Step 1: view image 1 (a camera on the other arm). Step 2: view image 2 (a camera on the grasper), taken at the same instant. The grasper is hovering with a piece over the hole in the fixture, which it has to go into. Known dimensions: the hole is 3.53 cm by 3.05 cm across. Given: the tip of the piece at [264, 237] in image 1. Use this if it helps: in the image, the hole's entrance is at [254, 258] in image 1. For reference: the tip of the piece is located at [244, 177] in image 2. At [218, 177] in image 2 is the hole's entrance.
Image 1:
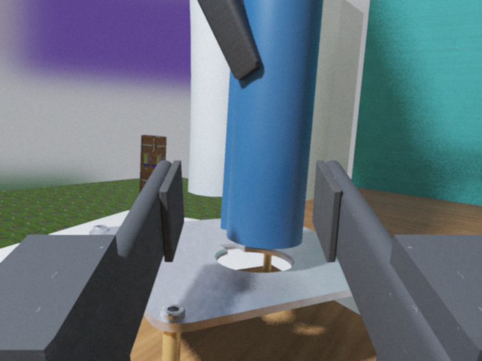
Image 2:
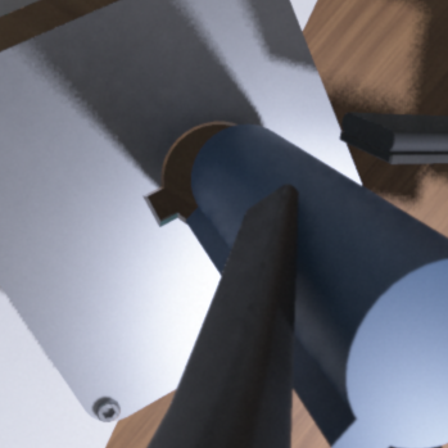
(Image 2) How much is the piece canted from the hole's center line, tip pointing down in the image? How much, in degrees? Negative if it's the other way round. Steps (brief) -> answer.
Tip at [244, 177]
50 mm back along its center line: [308, 235]
If it were straight, that would be at [308, 235]
The difference has a component of 0.0 px up in the image
At about 4.47 px/mm, that's 0.0 / 4.47 = 0.0 mm
Its rear end leans asin(0.0 / 50) = 0° that way
=> 0

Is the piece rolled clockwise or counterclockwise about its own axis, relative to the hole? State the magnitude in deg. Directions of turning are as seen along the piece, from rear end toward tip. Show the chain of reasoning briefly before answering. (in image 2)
Across its tip, its midline runs from [201, 223] to [287, 132]
Matched to the hole, that would run from [188, 206] to [299, 149]
So it's rolled about 20° counterclockwise
=> counterclockwise, 20 deg

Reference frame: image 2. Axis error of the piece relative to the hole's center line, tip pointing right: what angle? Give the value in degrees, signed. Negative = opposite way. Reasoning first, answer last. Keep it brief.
Tip at [244, 177]
50 mm back along its center line: [308, 235]
If it were straight, that would be at [308, 235]
The difference has a component of 0.0 px left
At about 4.49 px/mm, that's 0.0 / 4.49 = 0.0 mm
Its rear end leans asin(0.0 / 50) = 0° that way
=> 0

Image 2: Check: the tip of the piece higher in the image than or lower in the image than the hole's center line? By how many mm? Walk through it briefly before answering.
Tip at [244, 177], hole at [218, 177]
Gap along the axis ≈ 10.3 mm
Pushed straight in, it lands at [235, 168]
Its miss has a component of 7.2 px up in the image
Scale that way ≈ 3.37 px/mm
Offset = 7.2 / 3.37 = 2.1 mm
=> higher, 2.1 mm

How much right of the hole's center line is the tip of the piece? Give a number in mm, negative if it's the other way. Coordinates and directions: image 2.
+5.0
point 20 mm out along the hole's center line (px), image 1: [258, 210]
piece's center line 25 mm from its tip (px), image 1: [268, 174]
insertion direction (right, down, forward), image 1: [-0.06, 0.99, 0.14]
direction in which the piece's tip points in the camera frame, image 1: [-0.06, 0.99, 0.14]
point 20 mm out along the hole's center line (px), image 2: [236, 196]
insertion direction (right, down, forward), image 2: [-0.37, -0.26, 0.89]
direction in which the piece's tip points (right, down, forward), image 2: [-0.37, -0.26, 0.89]
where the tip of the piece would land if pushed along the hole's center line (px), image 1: [262, 262]
